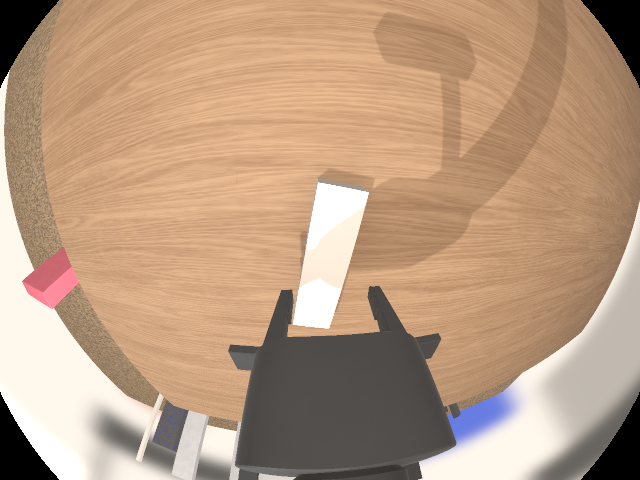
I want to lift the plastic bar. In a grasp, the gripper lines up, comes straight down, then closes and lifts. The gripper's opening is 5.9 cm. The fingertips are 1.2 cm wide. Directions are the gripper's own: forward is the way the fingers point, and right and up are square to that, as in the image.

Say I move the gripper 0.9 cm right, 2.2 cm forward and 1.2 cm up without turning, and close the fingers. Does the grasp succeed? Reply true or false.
false

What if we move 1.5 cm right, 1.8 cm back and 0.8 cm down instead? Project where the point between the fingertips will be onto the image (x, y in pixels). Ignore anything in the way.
[352, 316]

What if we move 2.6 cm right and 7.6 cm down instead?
[356, 348]
